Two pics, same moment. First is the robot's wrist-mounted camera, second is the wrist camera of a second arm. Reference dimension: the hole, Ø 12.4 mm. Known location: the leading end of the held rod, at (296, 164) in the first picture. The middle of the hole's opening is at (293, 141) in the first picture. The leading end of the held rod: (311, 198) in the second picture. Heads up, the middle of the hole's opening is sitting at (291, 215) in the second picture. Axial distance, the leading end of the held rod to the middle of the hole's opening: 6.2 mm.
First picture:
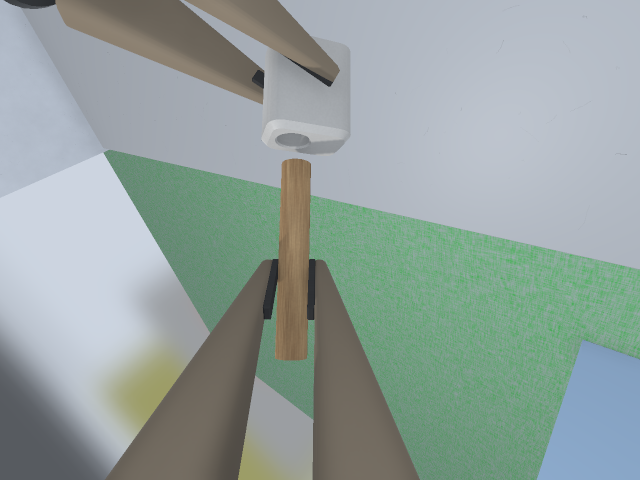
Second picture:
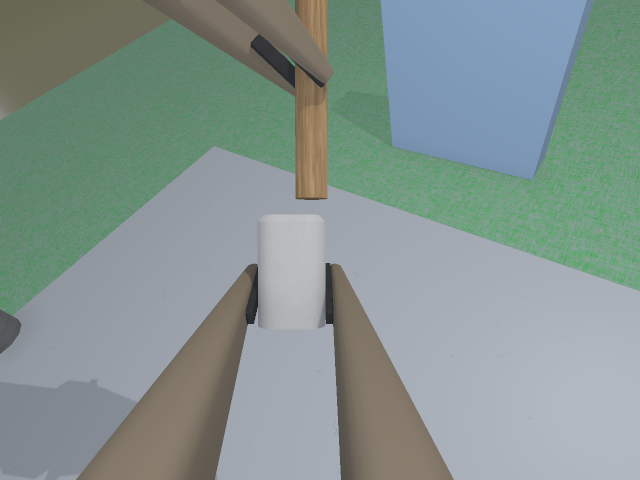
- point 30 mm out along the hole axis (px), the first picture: (290, 218)
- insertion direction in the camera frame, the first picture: [0.02, -0.98, 0.18]
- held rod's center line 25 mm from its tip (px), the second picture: (311, 128)
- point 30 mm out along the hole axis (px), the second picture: (291, 129)
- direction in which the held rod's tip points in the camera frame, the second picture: [0.00, 1.00, 0.02]
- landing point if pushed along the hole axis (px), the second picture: (311, 215)
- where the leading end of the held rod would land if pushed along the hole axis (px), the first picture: (296, 149)
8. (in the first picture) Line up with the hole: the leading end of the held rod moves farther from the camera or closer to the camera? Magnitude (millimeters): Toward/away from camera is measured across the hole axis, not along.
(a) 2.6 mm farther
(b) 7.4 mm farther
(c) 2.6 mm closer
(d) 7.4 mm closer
d
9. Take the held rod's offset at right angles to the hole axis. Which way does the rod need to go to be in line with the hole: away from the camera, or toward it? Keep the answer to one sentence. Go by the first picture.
It needs to go toward the camera.
